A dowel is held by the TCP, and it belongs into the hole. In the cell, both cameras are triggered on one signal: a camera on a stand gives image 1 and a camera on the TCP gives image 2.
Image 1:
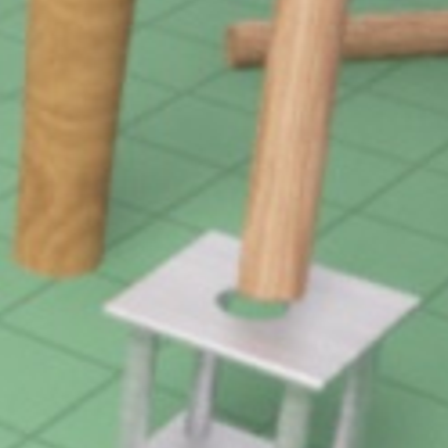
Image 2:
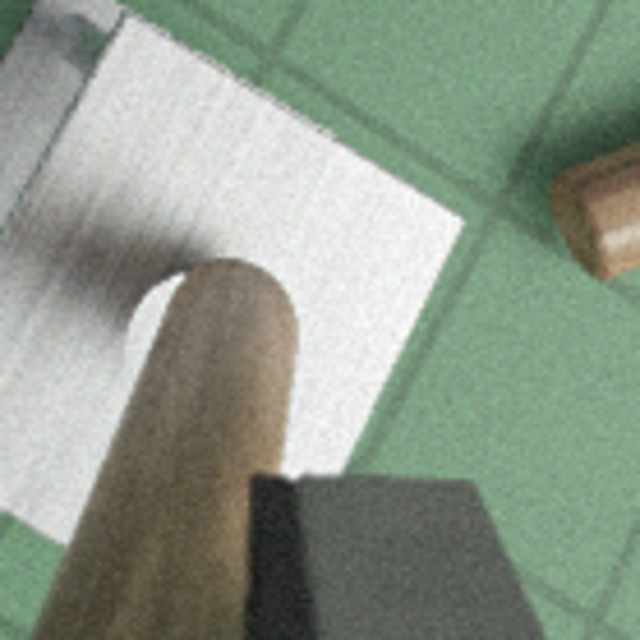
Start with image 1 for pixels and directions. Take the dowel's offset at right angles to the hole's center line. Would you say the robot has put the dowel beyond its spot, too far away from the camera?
No

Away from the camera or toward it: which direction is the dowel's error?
Toward the camera.

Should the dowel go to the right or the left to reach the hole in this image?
The left

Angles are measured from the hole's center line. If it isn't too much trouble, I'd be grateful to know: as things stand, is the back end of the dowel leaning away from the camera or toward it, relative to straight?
Away

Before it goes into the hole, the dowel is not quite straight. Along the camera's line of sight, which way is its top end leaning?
Away from the camera

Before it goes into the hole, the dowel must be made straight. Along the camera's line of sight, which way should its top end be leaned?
Toward the camera
